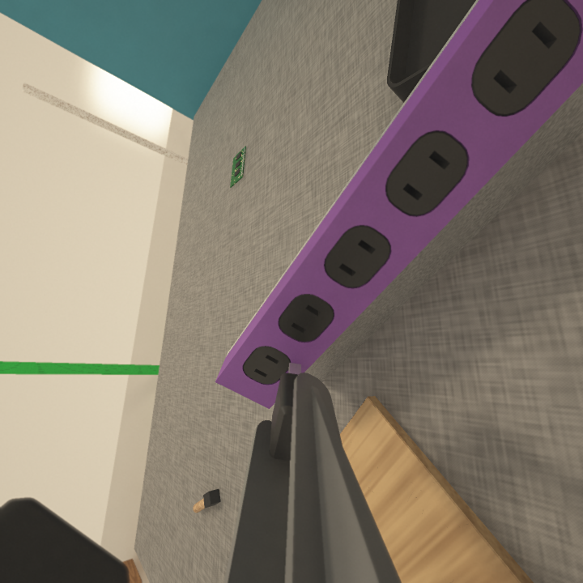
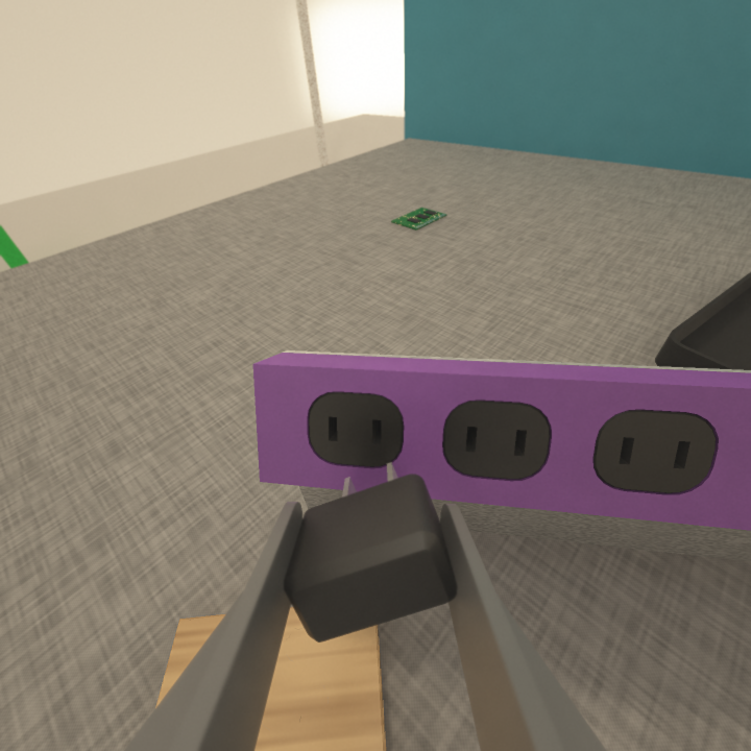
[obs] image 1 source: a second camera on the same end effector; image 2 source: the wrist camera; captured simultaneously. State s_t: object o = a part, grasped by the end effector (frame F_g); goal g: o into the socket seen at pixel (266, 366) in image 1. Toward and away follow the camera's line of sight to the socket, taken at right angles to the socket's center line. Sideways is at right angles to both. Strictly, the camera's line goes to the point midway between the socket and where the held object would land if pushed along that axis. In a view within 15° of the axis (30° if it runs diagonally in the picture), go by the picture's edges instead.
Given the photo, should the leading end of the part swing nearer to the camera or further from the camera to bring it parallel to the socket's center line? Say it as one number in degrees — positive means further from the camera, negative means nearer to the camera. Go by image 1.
-8
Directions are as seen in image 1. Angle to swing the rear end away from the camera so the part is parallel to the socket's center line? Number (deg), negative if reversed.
8
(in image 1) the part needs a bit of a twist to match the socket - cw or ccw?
cw
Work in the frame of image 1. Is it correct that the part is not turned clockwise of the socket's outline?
Yes
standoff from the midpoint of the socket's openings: 1.3 mm
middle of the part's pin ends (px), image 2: [372, 478]
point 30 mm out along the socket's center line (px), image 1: [254, 413]
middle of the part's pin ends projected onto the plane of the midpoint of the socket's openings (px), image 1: [292, 371]
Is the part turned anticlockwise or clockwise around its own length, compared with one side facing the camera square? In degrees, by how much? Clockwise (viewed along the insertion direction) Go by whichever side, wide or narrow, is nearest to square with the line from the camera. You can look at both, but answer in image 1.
11° clockwise
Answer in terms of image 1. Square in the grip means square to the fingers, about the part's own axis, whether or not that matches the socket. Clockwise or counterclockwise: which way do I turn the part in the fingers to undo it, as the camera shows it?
clockwise
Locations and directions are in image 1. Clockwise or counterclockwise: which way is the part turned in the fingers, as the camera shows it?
counterclockwise
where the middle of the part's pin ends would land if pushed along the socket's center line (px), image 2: [372, 476]
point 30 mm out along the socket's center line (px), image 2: [324, 483]
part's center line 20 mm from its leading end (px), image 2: [371, 522]
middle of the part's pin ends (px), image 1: [292, 373]
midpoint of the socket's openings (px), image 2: [354, 430]
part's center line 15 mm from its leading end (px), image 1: [292, 393]
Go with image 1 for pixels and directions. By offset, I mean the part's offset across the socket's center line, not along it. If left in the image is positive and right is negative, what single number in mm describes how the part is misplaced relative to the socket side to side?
-14.8 mm
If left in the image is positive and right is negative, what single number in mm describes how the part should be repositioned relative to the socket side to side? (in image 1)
+14.8 mm
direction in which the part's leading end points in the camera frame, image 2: [0.00, -0.24, 0.97]
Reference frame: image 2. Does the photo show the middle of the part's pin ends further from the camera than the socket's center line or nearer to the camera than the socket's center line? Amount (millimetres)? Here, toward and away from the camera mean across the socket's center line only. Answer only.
10.8 mm further
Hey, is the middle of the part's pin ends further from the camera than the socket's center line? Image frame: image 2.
yes
